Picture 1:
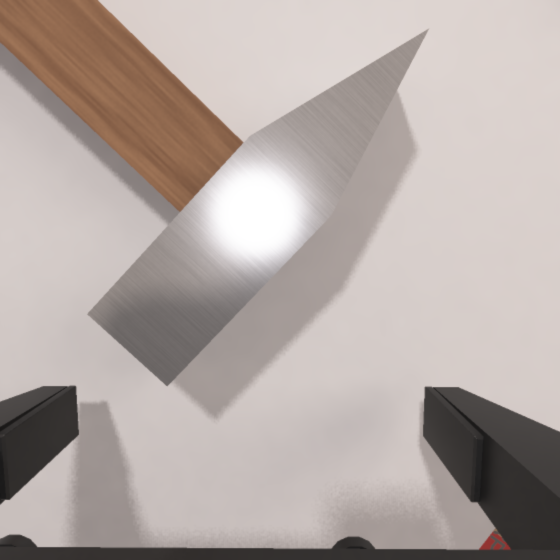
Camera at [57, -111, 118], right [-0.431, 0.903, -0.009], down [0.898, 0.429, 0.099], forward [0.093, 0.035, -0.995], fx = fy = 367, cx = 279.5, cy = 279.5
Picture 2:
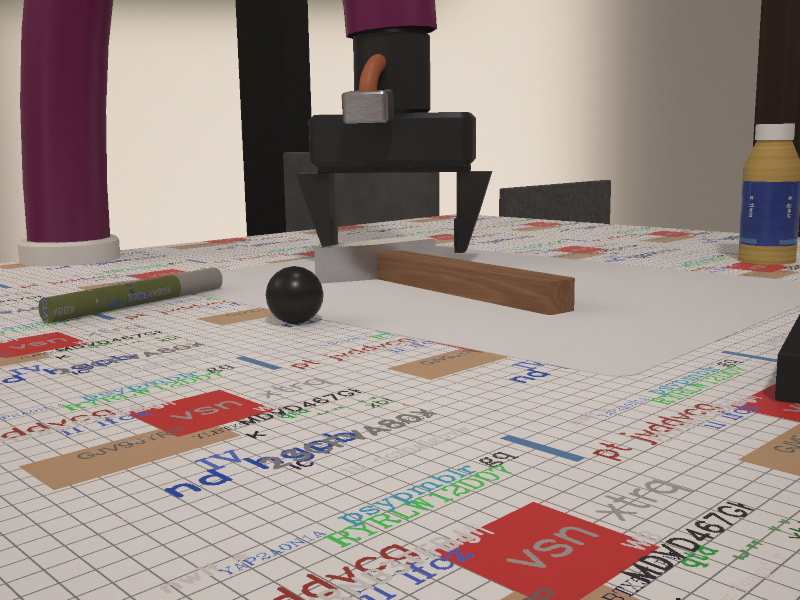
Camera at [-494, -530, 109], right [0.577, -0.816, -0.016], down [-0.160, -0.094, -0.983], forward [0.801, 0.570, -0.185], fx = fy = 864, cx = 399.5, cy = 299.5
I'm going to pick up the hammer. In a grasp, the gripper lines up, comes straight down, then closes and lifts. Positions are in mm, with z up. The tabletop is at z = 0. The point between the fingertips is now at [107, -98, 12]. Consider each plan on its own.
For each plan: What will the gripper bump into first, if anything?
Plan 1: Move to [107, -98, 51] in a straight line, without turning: Nothing
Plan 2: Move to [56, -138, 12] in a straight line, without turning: Nothing
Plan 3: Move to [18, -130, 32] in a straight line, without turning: Nothing
